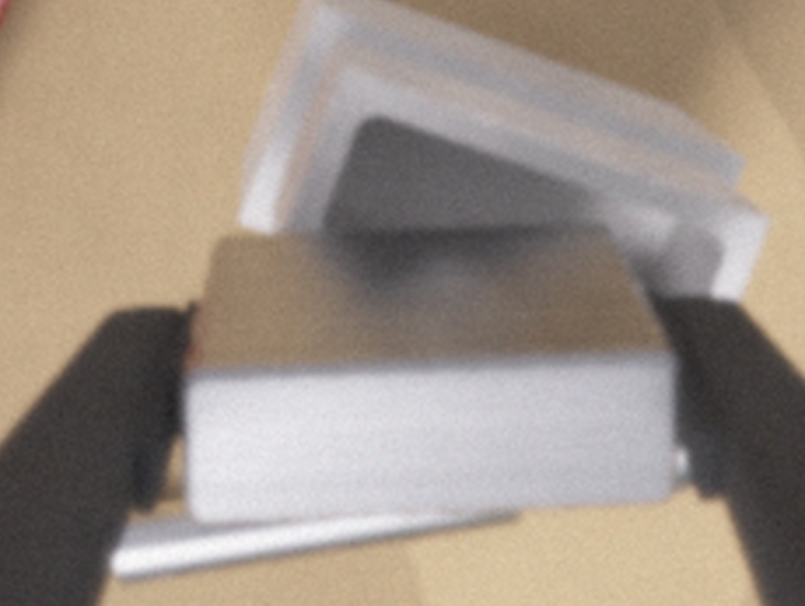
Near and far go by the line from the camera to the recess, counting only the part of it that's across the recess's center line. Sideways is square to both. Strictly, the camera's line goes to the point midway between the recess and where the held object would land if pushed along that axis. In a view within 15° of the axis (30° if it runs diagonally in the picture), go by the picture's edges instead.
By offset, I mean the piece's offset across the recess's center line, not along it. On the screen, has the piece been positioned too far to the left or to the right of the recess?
It has been positioned too far to the left.
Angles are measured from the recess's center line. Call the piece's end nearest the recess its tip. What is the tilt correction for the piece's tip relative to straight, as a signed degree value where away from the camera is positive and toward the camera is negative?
+3°
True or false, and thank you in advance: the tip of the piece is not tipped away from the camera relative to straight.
True
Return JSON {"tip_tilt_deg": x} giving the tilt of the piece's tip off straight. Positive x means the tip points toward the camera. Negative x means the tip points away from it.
{"tip_tilt_deg": 3}
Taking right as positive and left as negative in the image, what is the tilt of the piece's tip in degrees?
4°
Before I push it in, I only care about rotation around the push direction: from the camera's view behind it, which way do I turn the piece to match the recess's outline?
Clockwise
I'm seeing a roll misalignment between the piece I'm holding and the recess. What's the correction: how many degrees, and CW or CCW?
22° CW
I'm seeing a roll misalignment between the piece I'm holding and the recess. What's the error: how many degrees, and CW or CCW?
22° CCW
